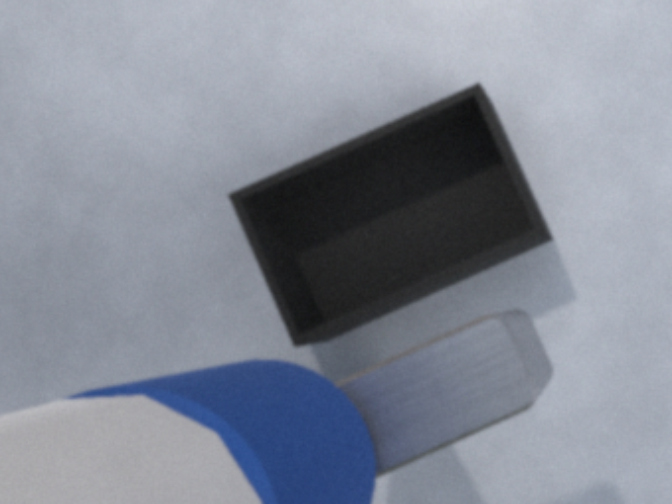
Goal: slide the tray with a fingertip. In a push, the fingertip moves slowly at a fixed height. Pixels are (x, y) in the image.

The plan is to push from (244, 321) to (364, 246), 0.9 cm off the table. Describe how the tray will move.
It slides along with almost no turn.
